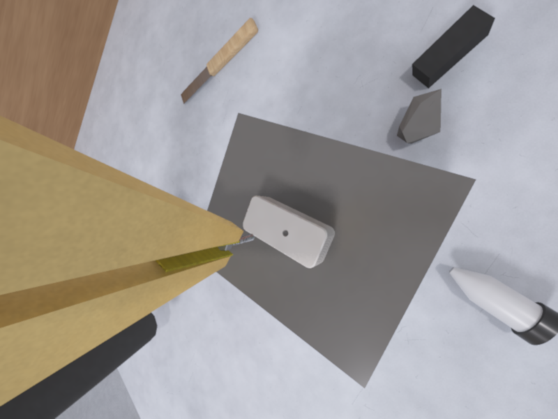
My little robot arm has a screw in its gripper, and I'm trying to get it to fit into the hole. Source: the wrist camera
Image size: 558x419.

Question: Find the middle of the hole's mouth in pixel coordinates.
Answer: [285, 233]
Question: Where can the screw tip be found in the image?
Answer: [251, 236]
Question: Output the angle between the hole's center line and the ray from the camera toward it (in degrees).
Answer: 29 deg
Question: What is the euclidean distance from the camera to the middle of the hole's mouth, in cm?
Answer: 12.1 cm
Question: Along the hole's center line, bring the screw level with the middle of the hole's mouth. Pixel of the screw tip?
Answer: [282, 232]
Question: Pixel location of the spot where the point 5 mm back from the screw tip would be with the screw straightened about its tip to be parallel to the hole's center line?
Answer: [244, 237]
